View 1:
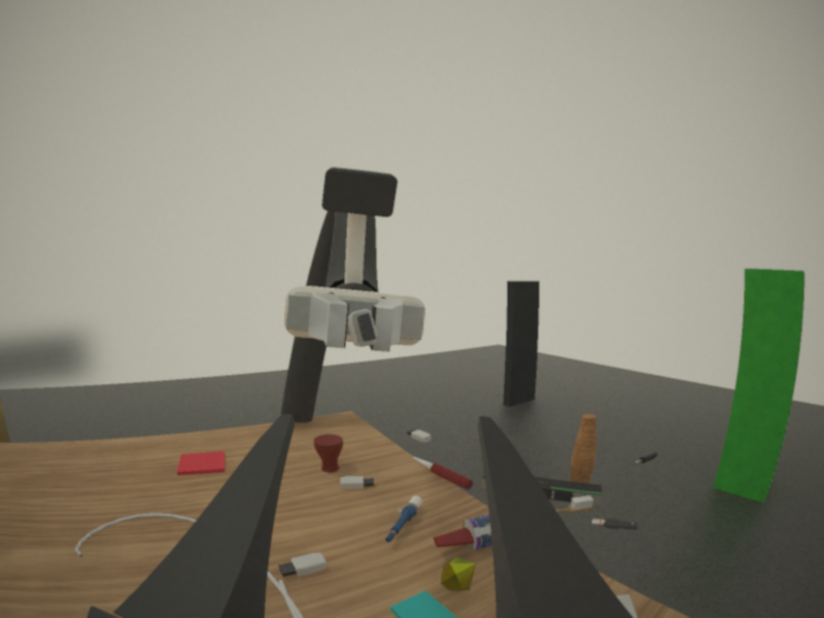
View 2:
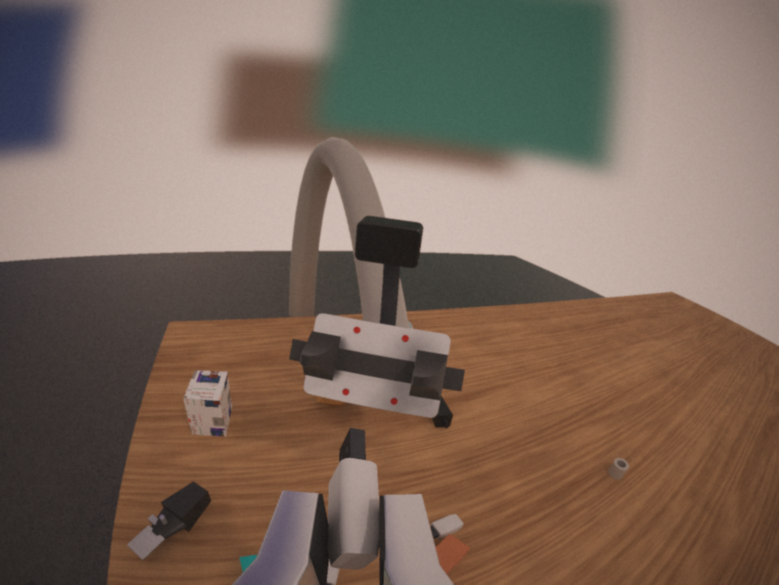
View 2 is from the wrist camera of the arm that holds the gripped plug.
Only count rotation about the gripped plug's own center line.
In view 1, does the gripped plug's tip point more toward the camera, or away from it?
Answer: Toward

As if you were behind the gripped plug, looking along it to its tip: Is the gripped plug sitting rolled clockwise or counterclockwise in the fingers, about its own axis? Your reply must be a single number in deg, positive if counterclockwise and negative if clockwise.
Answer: -19
